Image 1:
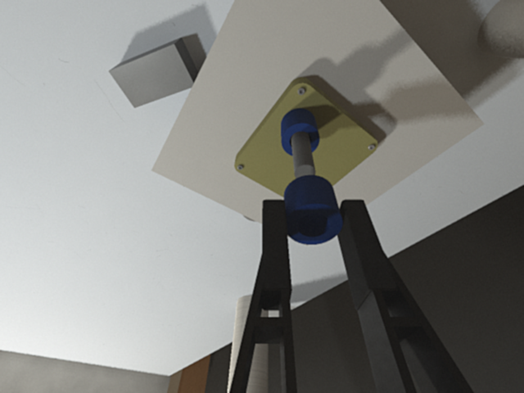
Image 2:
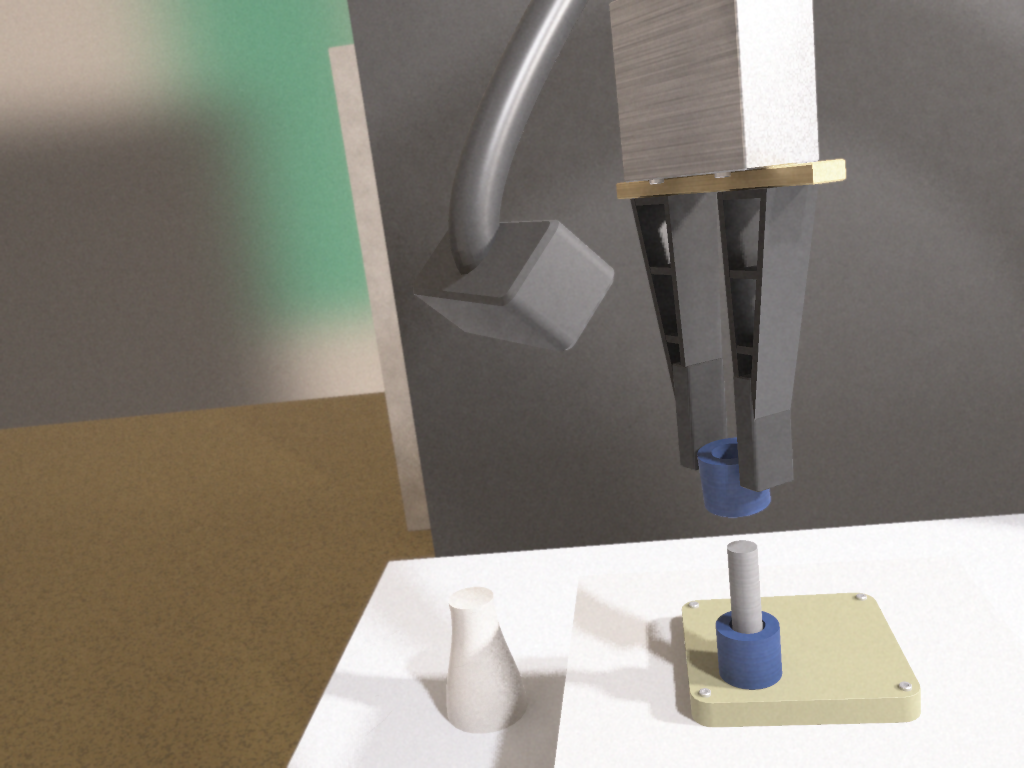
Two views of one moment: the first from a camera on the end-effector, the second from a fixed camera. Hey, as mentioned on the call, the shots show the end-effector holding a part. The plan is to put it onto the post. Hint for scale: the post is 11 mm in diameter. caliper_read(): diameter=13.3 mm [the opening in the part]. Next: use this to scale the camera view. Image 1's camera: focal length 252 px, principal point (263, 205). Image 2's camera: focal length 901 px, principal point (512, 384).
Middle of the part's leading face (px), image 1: (308, 195)
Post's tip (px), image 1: (305, 173)
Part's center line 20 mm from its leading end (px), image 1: (313, 225)
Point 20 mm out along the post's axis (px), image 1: (308, 200)
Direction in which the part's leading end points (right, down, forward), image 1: [0.05, -0.64, 0.77]
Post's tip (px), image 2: (742, 546)
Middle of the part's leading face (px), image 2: (737, 502)
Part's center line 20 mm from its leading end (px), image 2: (730, 451)
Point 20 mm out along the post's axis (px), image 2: (738, 495)
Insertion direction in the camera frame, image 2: [0.12, 0.96, 0.25]
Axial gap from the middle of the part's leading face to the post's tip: 17.6 mm
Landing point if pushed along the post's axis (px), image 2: (740, 547)
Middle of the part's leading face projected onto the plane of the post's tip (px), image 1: (305, 172)
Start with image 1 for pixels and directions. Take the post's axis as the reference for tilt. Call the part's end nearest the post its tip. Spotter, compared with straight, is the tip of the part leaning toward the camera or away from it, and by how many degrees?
Away from the camera, 5°
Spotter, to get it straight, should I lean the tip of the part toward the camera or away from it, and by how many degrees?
Toward the camera, 5°
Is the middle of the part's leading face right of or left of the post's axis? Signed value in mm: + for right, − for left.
0.2
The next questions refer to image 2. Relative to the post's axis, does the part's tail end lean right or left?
Left
